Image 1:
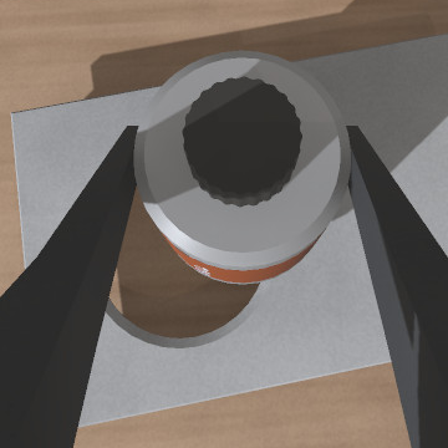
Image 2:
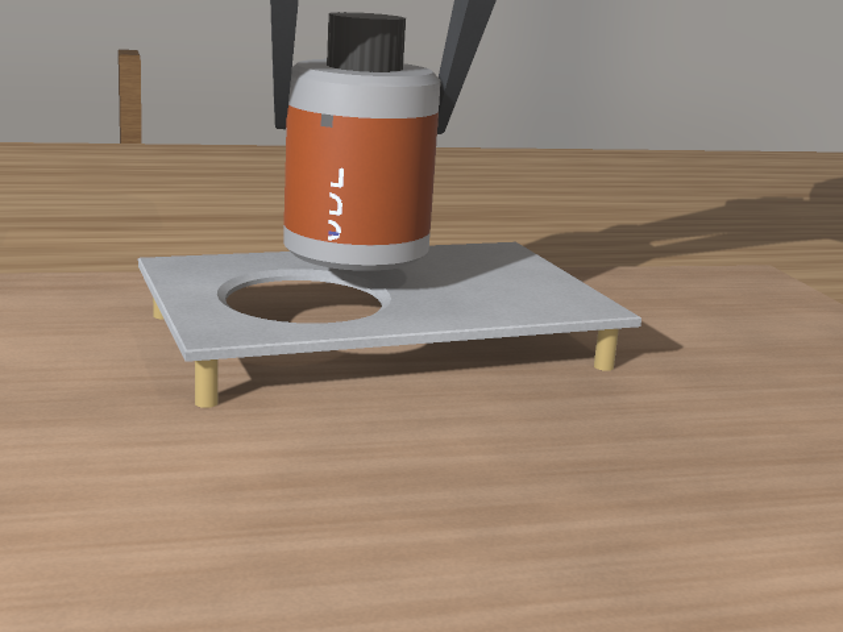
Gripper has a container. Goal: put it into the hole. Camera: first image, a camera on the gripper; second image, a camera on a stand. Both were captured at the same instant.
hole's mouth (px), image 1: (181, 245)
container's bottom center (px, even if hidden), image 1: (242, 196)
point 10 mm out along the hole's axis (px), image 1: (178, 240)
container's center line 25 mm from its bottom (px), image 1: (242, 174)
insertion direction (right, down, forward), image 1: [0.00, 0.37, 0.93]
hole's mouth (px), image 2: (304, 294)
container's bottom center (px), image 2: (356, 251)
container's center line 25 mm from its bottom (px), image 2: (360, 153)
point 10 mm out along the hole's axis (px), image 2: (306, 254)
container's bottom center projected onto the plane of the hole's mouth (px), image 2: (354, 282)
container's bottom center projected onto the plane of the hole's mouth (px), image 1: (242, 202)

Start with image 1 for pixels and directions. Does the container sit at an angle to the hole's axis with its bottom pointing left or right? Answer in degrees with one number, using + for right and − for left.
0.0

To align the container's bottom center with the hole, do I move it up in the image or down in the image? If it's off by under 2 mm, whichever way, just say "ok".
down

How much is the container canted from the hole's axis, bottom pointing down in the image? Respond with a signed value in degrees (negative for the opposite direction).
0.0
